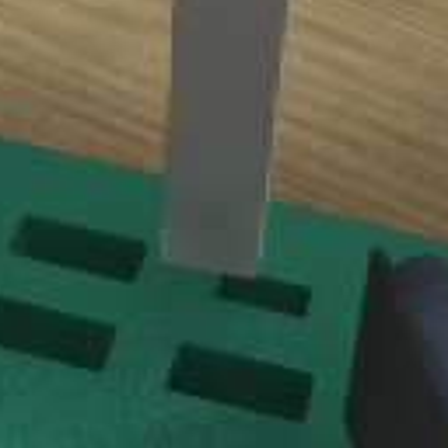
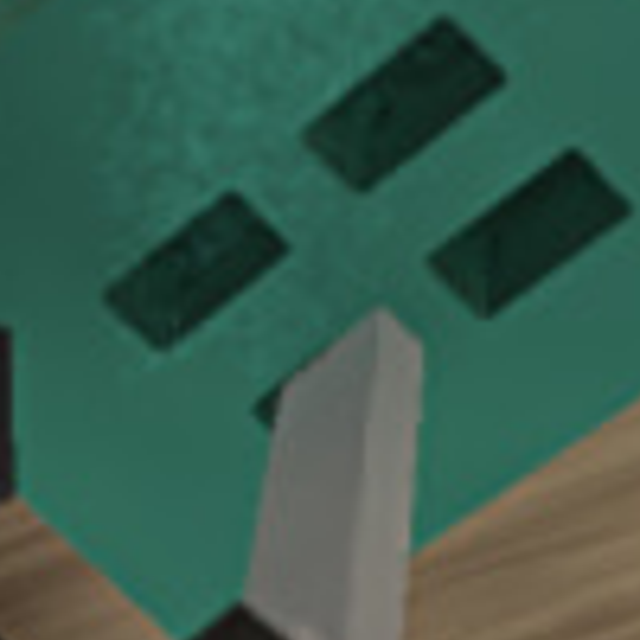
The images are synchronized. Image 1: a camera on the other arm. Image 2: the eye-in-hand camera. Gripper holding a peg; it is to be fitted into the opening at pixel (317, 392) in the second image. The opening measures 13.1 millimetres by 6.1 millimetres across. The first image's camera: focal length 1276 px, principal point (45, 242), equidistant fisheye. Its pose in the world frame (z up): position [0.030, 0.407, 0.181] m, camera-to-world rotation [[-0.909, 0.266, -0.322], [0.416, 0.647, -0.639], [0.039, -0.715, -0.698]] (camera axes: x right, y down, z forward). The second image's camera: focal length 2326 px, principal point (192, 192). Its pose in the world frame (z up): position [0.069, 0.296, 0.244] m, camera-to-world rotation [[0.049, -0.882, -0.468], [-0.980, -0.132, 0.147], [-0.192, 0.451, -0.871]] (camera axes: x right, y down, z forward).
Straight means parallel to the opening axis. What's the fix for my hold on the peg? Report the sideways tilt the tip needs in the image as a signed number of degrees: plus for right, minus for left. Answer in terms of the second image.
3°

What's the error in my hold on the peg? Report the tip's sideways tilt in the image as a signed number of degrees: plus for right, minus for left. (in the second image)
-3°

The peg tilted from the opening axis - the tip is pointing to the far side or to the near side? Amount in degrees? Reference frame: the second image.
Far side, 3°

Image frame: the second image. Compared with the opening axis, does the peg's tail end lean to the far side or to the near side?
Near side

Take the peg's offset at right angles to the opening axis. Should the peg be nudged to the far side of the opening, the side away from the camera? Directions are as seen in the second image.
Yes
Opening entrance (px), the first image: (264, 292)
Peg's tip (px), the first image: (211, 260)
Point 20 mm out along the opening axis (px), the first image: (289, 183)
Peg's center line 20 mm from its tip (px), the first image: (221, 139)
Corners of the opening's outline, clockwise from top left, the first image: (221, 266), (314, 288), (307, 319), (212, 296)
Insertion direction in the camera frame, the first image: [-0.04, 0.71, 0.70]
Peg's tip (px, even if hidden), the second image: (352, 364)
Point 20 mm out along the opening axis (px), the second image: (284, 513)
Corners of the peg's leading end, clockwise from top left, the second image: (289, 385), (380, 310), (416, 344), (324, 417)
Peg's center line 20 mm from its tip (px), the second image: (337, 484)
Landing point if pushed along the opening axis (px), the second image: (360, 332)
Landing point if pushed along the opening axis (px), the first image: (205, 290)

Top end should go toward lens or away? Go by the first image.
toward

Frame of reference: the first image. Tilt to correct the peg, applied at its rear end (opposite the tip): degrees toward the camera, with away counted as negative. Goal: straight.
2°
